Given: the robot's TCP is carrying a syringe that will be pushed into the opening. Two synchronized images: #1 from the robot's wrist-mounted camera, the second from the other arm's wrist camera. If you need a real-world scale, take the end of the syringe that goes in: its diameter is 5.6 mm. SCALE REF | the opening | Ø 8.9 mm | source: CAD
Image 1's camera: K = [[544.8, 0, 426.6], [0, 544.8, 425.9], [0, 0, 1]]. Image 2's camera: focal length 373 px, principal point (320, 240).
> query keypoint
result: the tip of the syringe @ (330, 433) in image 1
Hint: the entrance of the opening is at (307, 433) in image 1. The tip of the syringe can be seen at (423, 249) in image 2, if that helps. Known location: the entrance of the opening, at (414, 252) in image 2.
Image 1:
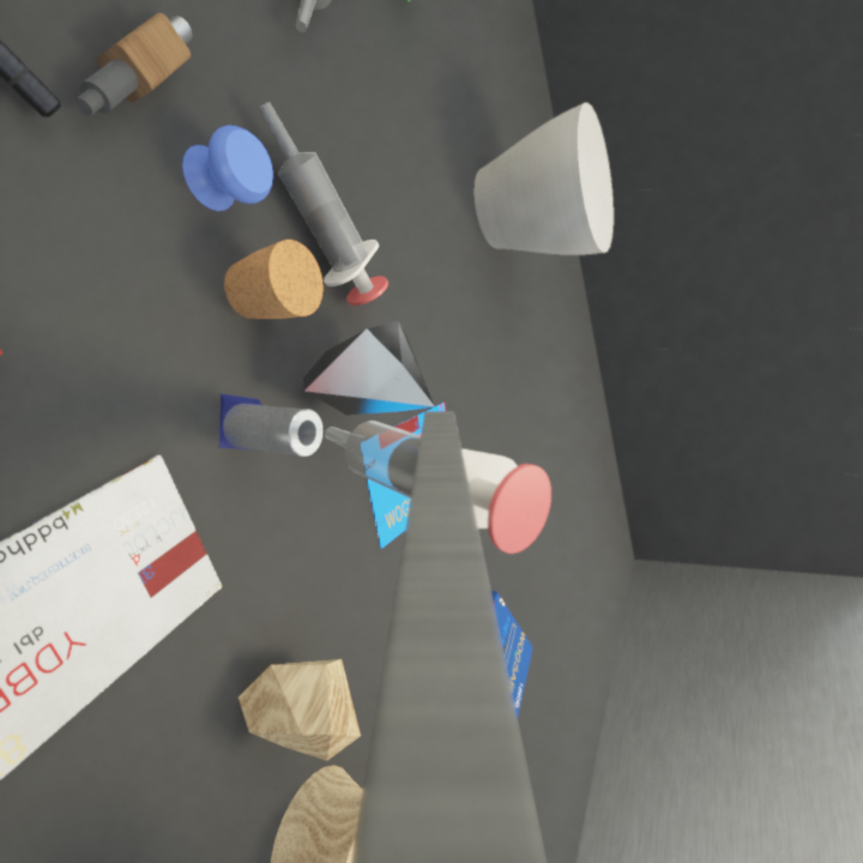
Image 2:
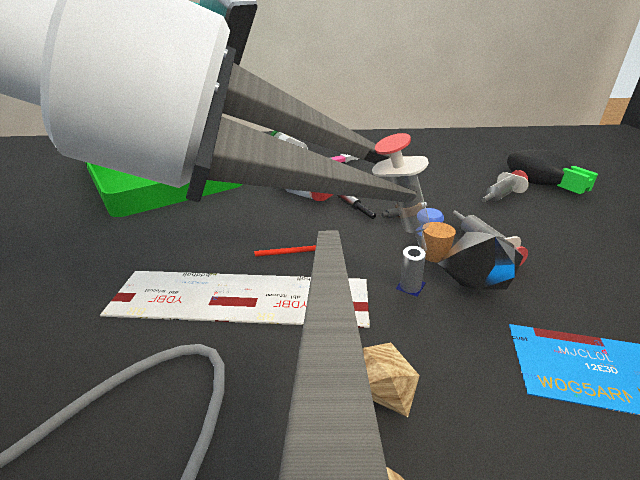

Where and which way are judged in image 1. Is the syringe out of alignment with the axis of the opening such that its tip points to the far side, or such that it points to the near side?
Far side
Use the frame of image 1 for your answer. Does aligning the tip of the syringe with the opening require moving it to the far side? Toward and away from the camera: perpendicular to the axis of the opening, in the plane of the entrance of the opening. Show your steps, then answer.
Image 1: tip at (330, 433), opening at (307, 433)
Image 2: tip at (423, 249), opening at (414, 252)
Let g be the gap along the axis, d the offset away from image 1's camera, and s the offset downward in image 1
s ≈ -0.8 mm
In image 1 it looks 7.7 mm out along the axis: 0.72 g + 0.69 d = 7.7
In image 2 it looks 6.0 mm across the axis (right is positive): 0.95 d - 0.31 s = 6.0
Solving: g = 4.9 mm, d = 6.1 mm
Answer: No
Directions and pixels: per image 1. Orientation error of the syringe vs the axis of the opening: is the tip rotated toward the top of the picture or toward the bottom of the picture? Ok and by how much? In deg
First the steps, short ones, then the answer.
Tip at (330, 433)
50 mm back along its center line: (428, 472)
If it were straight, that would be at (462, 447)
The difference has a component of 27.1 px toward the bottom of the picture
At about 3.59 px/mm, that's 27.1 / 3.59 = 7.5 mm
Its rear end leans asin(7.5 / 50) = 9° that way, so its tip points toward the top of the picture
Answer: Up, 9°
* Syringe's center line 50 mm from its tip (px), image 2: (406, 189)
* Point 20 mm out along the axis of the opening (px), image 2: (416, 229)
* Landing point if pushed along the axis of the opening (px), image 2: (423, 254)
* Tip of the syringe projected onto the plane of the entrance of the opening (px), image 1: (319, 432)
